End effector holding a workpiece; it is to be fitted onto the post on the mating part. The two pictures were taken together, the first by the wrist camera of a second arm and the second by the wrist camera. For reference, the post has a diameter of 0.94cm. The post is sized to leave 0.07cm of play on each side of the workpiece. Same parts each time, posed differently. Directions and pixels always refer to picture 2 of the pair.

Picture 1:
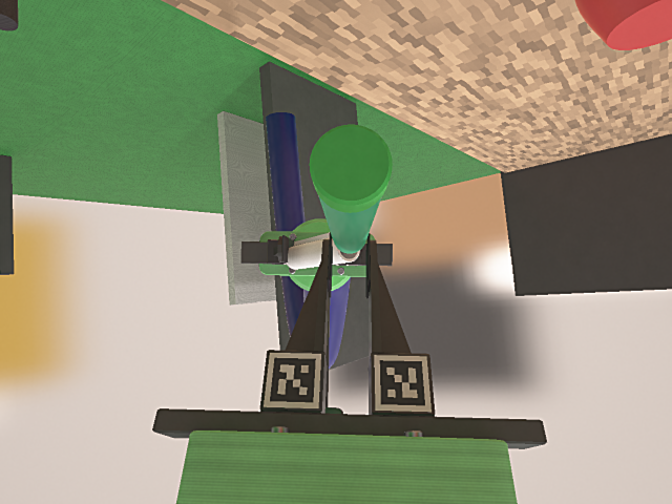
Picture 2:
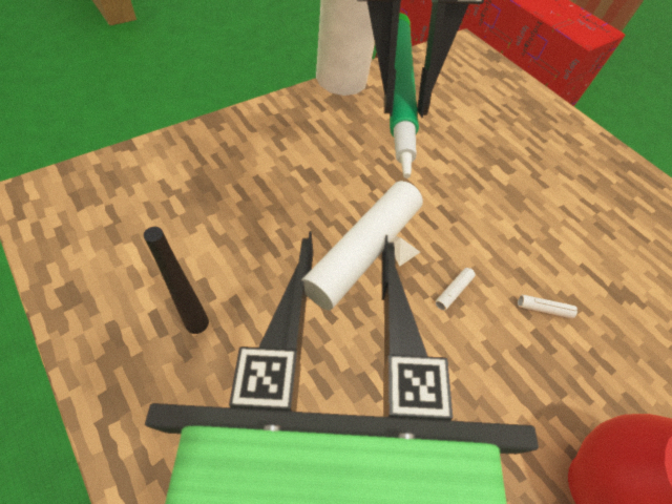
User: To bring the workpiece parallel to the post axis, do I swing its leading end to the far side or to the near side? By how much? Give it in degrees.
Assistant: 9 degrees to the near side

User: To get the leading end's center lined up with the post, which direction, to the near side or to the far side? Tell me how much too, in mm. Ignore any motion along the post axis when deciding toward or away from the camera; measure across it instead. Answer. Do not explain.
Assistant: 0.2 mm to the far side

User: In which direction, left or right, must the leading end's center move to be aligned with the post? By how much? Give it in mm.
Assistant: 0.3 mm right
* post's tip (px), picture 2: [407, 175]

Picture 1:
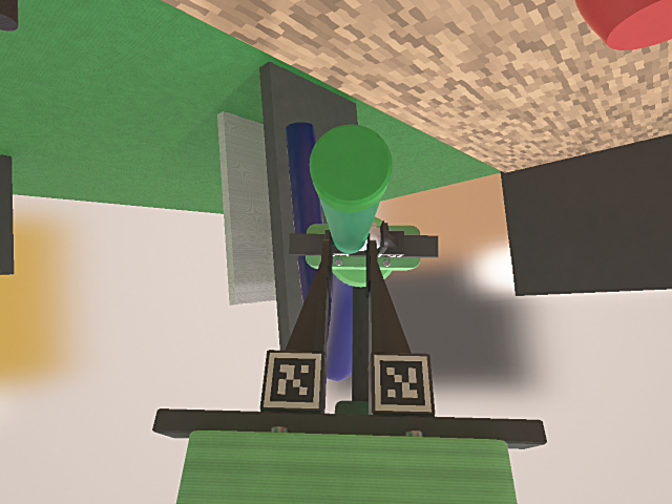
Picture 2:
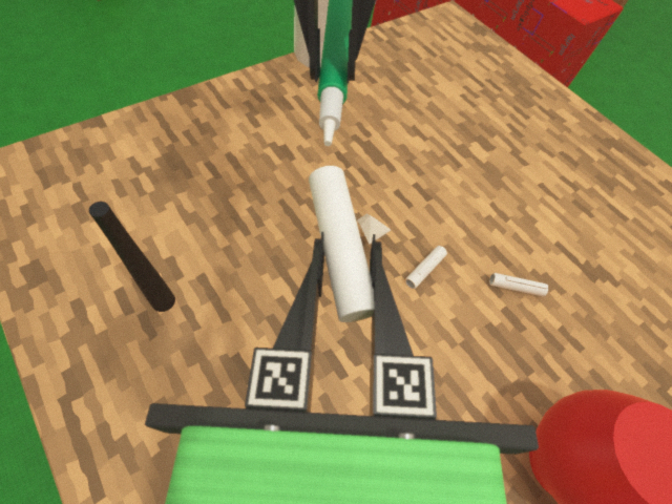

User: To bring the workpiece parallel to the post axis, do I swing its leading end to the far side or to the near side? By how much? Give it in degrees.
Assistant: 6 degrees to the far side

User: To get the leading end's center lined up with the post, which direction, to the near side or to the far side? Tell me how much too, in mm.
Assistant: 5.0 mm to the near side

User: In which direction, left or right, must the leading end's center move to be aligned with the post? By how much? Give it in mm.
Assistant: 0.5 mm left
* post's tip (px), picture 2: [327, 143]

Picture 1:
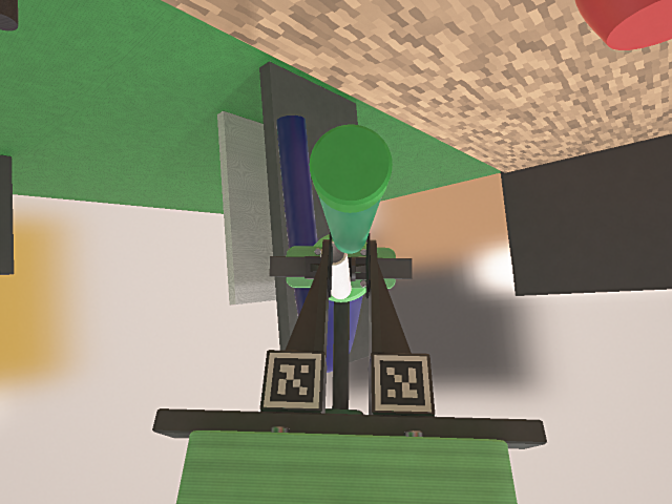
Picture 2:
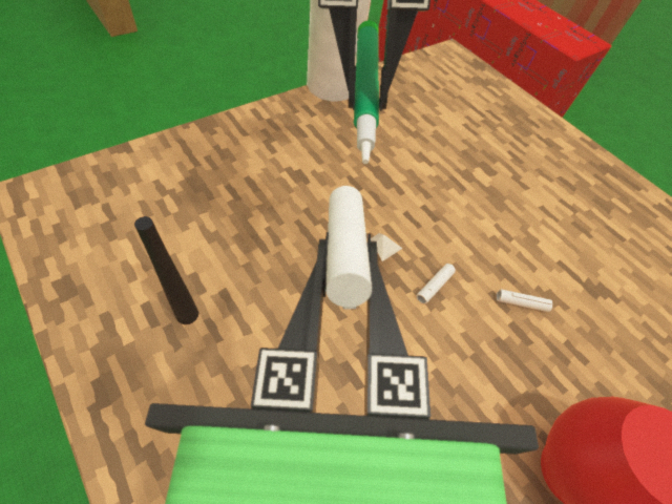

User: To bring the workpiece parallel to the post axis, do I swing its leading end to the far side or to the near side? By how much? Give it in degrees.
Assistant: 19 degrees to the near side

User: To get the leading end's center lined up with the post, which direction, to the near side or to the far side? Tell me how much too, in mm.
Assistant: 1.7 mm to the far side

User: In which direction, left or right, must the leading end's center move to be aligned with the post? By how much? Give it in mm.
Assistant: 8.0 mm right
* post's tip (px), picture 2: [365, 161]
